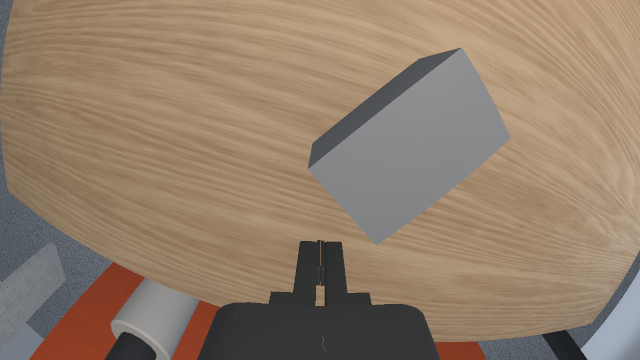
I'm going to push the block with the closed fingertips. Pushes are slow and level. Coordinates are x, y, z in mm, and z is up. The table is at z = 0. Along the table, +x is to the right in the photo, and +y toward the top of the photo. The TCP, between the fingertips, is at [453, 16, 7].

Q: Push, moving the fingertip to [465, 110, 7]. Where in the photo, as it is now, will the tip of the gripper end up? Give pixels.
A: [342, 109]

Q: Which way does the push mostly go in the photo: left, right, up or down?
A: up

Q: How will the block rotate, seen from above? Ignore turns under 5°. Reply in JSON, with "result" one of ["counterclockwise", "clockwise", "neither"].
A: {"result": "clockwise"}
